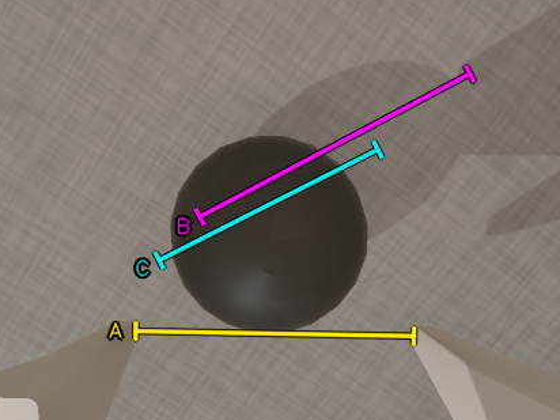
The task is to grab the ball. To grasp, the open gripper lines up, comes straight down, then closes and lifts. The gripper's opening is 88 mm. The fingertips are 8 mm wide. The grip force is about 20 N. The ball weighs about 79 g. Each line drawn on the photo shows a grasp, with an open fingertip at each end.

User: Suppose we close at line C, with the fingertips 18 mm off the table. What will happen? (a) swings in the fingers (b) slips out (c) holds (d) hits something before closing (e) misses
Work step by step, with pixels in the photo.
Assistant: Open fingertips: [159, 260] and [377, 149]
Way in: clear.
The fingers overlap it by 45 mm from their tips.
Width at the pads: 62 mm
Once gripped, the pads press on it head-on.
Weight: about 79 g
Center of mass: [267, 232], 5 mm horizontally from the middle of where it's gripped
The pads can hold that.
Answer: c
